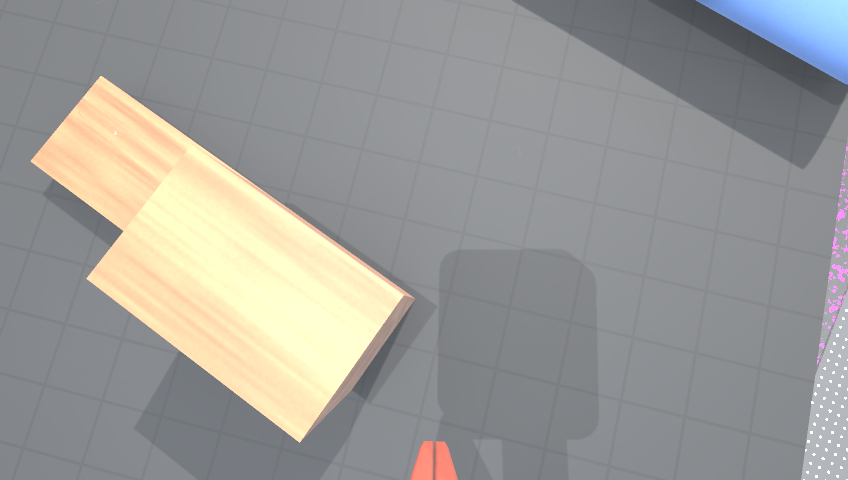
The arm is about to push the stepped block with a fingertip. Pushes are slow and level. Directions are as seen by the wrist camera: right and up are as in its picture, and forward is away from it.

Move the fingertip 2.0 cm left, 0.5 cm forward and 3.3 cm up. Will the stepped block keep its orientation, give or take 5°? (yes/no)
no

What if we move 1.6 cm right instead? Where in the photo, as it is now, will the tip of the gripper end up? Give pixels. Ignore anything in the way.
(514, 446)
